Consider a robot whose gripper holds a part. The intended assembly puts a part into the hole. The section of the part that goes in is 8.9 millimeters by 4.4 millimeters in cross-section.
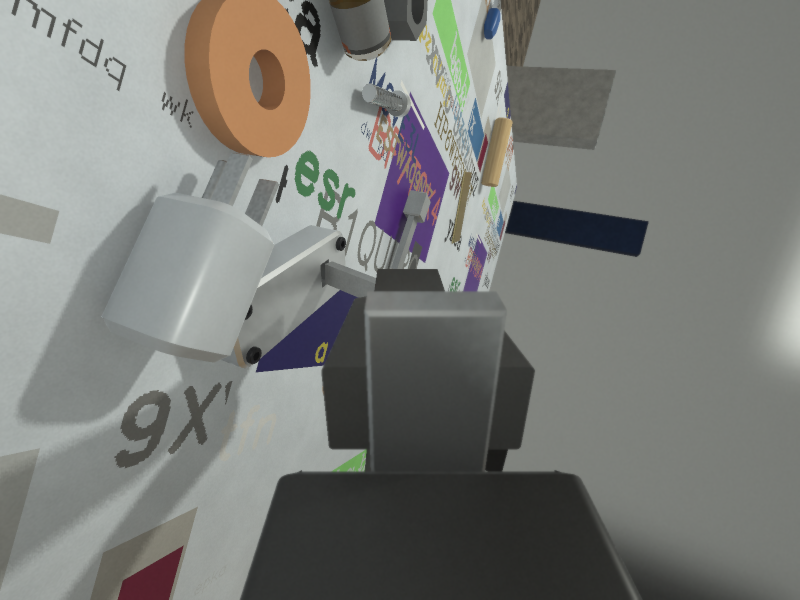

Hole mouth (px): (325, 273)
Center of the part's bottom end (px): (328, 272)
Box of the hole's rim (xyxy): [320, 260, 329, 286]
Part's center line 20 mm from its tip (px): (365, 287)
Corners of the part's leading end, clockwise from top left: (324, 264), (332, 261), (331, 280), (324, 283)
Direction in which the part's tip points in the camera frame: [-0.82, -0.33, 0.47]
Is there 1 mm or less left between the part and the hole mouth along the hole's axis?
Yes
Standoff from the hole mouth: 0.7 mm
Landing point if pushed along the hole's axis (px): (327, 272)
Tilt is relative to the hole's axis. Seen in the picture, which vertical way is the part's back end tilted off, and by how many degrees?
Down, 6°
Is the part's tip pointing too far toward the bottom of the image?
No
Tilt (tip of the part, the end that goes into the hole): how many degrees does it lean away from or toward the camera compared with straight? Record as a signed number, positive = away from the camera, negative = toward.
9°
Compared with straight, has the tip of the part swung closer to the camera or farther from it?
farther
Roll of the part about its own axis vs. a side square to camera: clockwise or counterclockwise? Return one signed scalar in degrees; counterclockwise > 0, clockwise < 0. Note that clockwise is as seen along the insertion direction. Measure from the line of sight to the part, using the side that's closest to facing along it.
+32
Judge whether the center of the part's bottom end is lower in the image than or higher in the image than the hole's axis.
Higher
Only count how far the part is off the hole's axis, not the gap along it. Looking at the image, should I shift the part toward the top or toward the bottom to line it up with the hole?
Shift it toward the bottom of the image.
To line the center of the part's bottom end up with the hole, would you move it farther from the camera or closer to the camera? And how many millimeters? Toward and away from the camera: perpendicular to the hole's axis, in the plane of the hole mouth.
Closer, 1.0 mm
